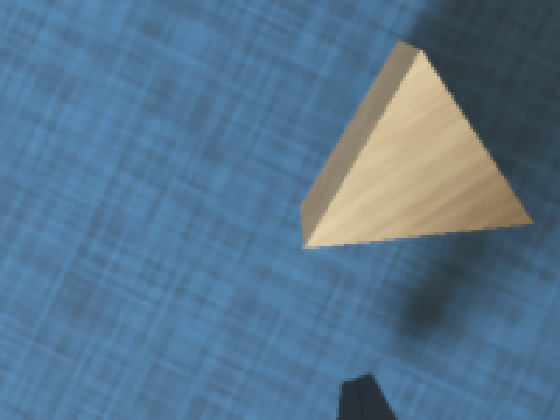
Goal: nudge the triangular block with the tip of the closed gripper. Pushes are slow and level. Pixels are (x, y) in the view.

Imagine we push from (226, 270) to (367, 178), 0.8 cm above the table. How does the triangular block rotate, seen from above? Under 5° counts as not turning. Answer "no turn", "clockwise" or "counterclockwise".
no turn
